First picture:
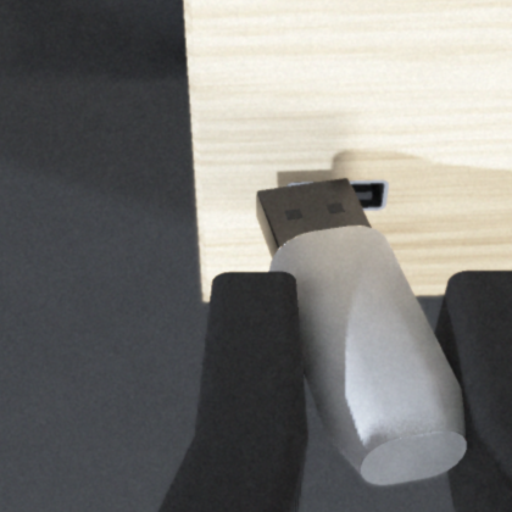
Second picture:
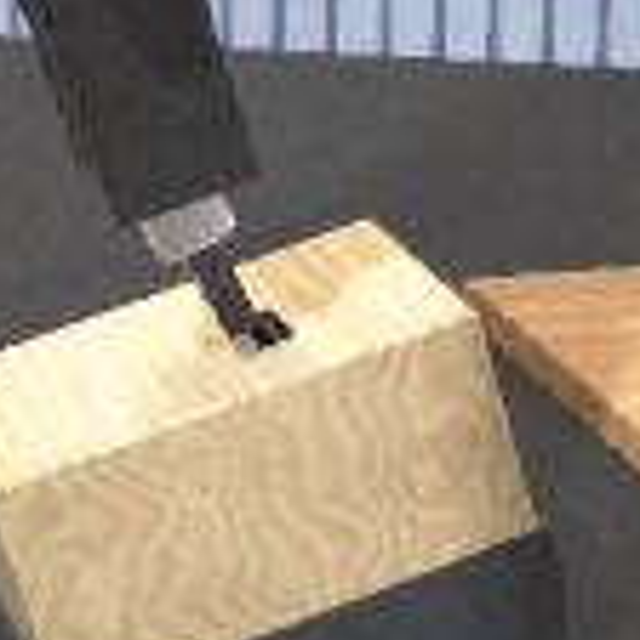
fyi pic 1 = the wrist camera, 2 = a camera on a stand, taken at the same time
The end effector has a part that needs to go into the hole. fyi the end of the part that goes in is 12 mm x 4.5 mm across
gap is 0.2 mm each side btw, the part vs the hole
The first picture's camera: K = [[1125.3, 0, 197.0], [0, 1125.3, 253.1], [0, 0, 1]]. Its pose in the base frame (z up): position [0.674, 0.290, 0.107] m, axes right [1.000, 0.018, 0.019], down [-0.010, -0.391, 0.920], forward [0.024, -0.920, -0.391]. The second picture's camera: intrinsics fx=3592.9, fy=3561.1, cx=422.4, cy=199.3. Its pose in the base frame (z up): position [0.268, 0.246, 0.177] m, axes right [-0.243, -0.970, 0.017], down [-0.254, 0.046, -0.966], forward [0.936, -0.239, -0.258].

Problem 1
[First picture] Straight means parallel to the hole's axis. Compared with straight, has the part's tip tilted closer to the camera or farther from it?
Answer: Farther from the camera.

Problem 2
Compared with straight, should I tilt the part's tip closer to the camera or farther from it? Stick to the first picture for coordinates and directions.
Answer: Closer to the camera.

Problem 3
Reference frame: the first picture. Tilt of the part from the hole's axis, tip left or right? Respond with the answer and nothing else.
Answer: left

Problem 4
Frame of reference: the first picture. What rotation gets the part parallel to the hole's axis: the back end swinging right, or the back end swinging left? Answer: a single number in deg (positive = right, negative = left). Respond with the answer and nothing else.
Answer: -12

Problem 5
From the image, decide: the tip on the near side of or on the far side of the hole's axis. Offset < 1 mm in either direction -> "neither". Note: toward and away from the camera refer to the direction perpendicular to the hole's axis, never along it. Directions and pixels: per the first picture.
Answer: near side

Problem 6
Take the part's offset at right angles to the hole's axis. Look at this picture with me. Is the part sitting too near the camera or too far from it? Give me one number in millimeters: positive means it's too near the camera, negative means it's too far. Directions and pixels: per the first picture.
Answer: +4 mm

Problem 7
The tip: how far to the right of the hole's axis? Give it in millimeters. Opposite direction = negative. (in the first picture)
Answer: -4

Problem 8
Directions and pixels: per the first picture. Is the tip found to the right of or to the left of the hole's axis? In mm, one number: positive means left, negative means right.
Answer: 4

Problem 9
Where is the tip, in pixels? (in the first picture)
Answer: (301, 196)

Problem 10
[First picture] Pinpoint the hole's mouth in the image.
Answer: (336, 196)

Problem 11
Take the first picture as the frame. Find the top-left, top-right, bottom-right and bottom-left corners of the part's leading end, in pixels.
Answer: (255, 189), (347, 176), (345, 203), (255, 216)

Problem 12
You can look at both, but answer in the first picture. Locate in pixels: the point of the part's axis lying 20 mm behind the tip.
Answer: (347, 304)

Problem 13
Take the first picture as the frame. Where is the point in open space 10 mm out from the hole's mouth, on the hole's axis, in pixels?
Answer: (343, 255)

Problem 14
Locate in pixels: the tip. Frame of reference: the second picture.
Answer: (239, 326)

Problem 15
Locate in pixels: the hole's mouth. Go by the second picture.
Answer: (265, 329)

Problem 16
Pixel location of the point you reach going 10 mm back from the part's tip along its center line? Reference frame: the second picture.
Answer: (204, 256)

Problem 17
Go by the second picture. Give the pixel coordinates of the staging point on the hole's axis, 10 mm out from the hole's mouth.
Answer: (244, 258)

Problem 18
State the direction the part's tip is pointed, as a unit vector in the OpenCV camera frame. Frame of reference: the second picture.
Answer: [0.43, 0.89, 0.17]

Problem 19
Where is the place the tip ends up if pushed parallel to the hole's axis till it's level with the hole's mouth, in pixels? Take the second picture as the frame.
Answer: (246, 350)

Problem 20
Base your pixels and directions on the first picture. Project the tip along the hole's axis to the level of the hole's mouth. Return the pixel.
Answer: (299, 177)

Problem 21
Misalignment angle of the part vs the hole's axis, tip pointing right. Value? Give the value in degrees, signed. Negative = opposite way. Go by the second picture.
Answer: 9

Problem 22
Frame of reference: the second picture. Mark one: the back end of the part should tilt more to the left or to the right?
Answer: right
